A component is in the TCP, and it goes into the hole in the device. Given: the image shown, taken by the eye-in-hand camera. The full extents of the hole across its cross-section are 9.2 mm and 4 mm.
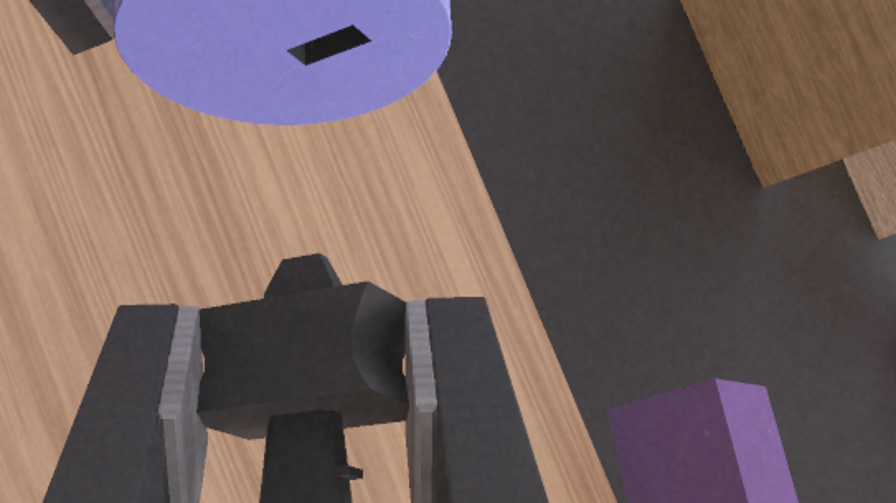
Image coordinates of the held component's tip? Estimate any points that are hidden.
(304, 258)
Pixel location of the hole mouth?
(328, 45)
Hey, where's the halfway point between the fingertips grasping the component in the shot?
(304, 371)
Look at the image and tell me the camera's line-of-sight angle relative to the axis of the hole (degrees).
56 degrees
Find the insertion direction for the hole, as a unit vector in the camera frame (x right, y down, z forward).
[-0.03, -0.86, 0.52]
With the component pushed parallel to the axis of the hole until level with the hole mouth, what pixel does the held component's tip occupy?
(303, 55)
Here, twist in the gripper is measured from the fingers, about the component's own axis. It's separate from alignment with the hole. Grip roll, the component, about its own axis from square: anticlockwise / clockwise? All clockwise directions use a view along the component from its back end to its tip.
anticlockwise
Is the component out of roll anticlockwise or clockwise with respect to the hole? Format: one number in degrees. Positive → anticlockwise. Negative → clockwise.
-6
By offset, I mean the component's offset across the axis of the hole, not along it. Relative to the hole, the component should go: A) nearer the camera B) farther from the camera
A
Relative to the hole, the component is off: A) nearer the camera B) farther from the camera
B
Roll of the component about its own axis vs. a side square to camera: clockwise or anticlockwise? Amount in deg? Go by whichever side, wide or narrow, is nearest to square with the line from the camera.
anticlockwise, 29 degrees
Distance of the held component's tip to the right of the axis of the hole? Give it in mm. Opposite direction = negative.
-3
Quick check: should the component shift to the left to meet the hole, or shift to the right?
It should shift to the right.
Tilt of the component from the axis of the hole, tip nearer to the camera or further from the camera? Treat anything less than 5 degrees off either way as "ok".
nearer
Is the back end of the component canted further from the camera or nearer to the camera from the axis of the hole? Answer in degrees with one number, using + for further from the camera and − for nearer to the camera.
7
